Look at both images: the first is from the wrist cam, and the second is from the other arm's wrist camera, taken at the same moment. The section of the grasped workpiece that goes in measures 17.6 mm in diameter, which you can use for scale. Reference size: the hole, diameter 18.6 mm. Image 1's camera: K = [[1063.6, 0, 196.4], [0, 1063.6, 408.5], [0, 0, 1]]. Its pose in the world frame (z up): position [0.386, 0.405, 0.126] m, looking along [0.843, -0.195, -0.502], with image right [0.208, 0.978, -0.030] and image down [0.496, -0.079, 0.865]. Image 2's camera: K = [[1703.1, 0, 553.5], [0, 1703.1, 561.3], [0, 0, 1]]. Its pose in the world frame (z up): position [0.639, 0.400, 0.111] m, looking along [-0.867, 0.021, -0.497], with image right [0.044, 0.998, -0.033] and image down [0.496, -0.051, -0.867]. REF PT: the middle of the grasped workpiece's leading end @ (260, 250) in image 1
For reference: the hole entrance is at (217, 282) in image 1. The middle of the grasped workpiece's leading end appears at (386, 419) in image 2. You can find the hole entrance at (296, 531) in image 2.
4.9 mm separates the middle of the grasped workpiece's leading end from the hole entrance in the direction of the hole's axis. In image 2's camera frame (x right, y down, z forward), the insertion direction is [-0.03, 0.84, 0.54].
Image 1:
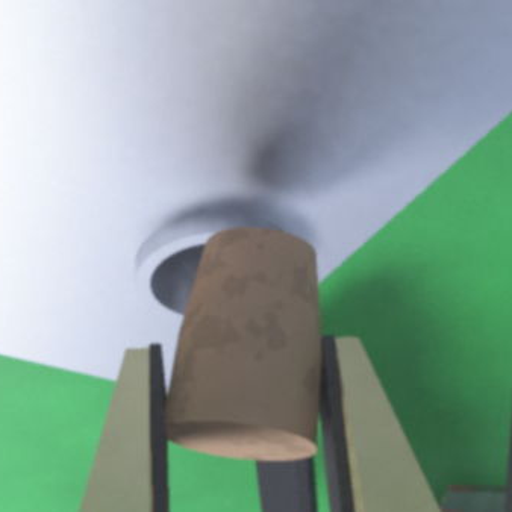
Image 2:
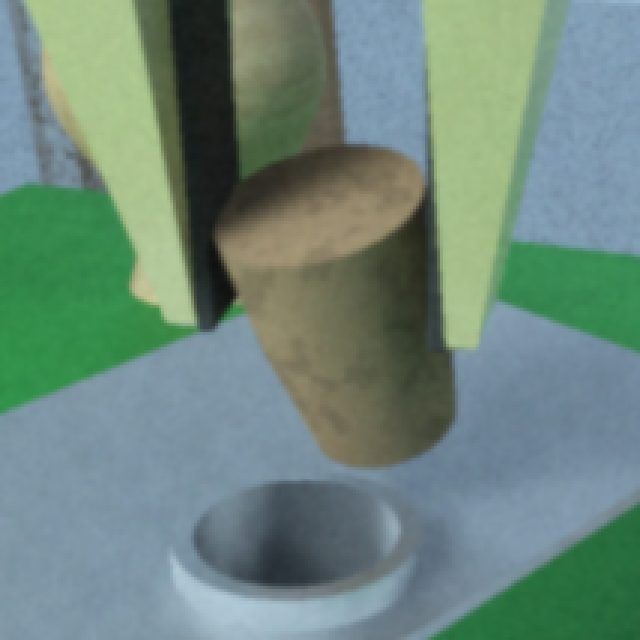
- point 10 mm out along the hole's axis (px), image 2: (290, 434)

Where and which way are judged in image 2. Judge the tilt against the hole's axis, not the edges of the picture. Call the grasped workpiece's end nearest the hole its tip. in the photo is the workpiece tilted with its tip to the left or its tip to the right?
right

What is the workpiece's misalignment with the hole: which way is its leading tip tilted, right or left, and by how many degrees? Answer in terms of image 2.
Right, 13 degrees
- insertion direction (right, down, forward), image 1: [-0.04, -0.88, 0.47]
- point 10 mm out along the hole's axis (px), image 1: (220, 344)

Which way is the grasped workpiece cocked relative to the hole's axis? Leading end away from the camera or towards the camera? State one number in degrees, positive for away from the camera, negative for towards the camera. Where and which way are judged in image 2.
10
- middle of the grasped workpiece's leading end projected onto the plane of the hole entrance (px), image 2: (387, 464)

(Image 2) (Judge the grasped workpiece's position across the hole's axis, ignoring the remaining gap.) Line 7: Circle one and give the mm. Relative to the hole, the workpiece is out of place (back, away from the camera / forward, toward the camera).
Back, away from the camera, 11.8 mm

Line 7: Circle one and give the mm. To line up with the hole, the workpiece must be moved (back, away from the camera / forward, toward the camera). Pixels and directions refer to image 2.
Forward, toward the camera, 11.8 mm
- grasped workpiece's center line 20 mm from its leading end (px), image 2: (332, 246)
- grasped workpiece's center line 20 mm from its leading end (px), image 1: (242, 405)
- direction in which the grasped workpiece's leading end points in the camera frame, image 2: [0.17, 0.70, 0.69]
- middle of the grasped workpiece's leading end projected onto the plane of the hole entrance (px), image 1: (258, 219)

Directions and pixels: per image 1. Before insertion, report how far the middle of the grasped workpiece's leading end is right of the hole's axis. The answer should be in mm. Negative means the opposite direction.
6.0

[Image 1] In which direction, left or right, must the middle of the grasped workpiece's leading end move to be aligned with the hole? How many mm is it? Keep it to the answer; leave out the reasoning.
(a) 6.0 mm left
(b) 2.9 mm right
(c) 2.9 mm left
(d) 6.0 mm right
a
